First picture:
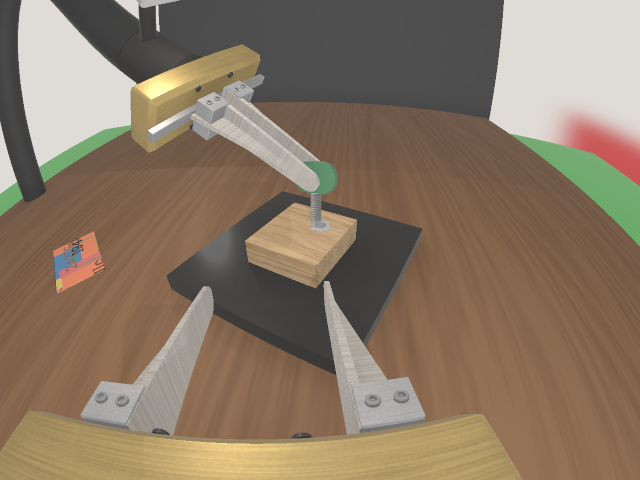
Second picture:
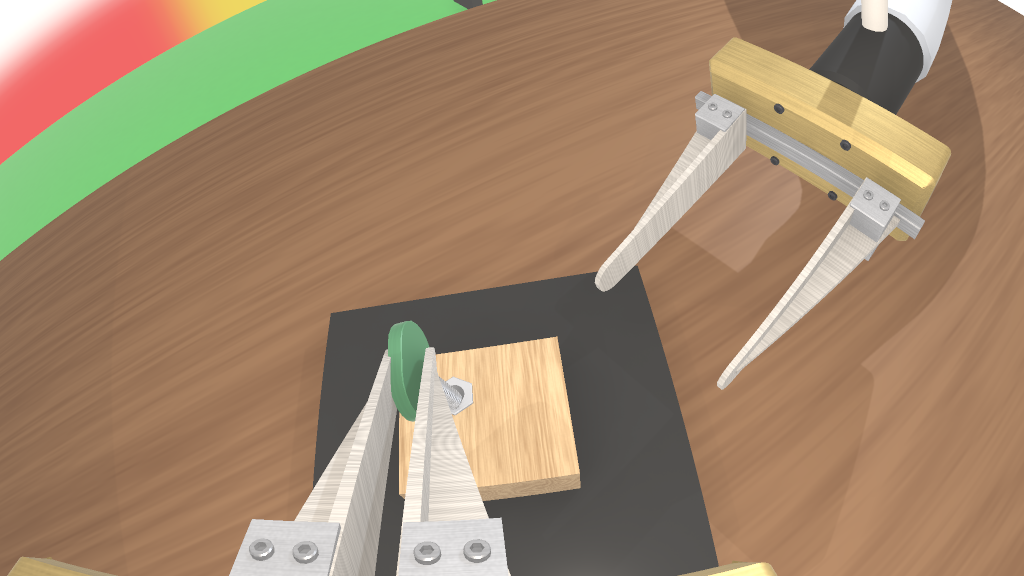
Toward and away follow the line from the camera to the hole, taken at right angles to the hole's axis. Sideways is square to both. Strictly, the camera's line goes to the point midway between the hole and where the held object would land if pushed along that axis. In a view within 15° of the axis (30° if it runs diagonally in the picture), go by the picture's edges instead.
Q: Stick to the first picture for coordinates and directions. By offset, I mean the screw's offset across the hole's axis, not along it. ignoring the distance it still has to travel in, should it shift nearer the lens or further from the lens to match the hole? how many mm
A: nearer the lens, 1.7 mm
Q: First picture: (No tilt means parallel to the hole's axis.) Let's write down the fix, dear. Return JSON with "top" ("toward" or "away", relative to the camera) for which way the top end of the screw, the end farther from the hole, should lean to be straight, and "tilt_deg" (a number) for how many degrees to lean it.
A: {"top": "toward", "tilt_deg": 13.0}
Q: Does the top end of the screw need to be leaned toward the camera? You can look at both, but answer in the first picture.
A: Yes
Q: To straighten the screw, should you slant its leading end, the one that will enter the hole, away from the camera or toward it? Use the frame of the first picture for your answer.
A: away
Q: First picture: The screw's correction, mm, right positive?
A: 3.2 mm
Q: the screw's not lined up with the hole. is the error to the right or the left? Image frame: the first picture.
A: to the left
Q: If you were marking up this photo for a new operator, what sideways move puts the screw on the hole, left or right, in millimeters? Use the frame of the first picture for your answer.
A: Right, 3.2 mm
